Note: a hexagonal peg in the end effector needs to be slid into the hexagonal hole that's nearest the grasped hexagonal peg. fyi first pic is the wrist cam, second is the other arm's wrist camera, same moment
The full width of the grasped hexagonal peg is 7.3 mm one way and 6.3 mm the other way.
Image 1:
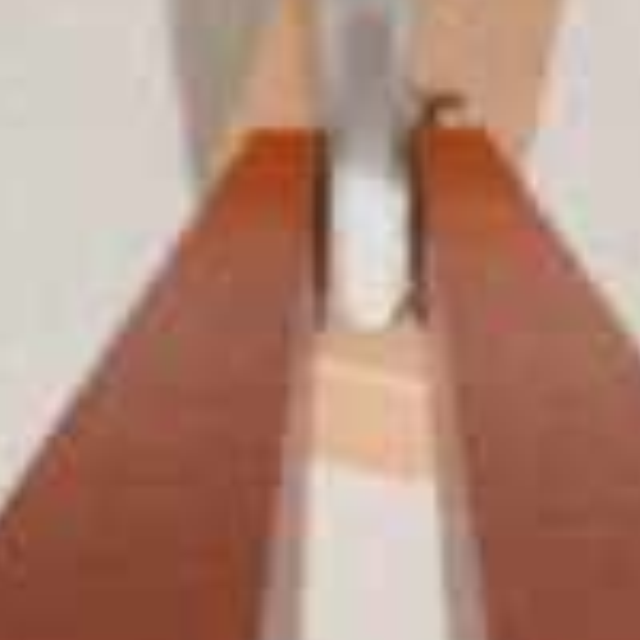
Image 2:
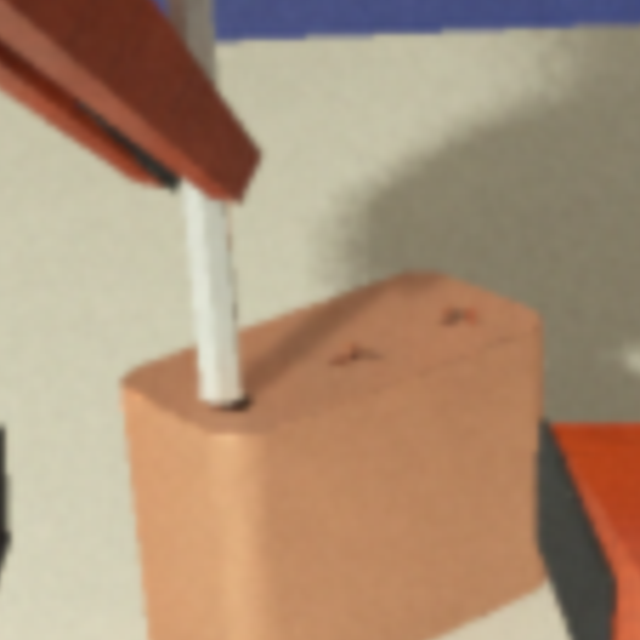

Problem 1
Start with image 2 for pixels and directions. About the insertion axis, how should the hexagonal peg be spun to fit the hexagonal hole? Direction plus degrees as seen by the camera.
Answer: CW 16°
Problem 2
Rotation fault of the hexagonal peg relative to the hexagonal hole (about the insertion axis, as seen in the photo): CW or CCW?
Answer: CCW
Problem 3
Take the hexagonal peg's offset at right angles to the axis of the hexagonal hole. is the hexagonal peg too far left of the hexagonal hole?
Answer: yes
